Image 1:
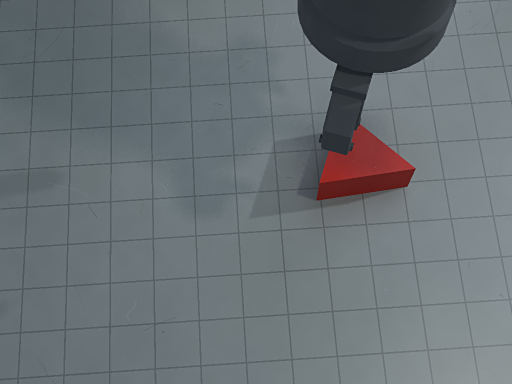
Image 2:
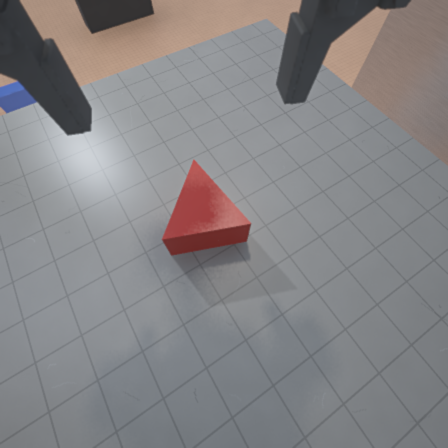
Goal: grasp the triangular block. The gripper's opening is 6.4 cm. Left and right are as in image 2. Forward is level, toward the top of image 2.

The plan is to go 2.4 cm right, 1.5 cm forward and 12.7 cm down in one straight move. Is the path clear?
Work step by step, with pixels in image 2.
Path of the gripper's tip: (189, 107) to (237, 224)
Height above the table: 12.2 cm to -0.6 cm
After 9.1 cm, a finger hits the triangular block at (181, 221).
Answer: No
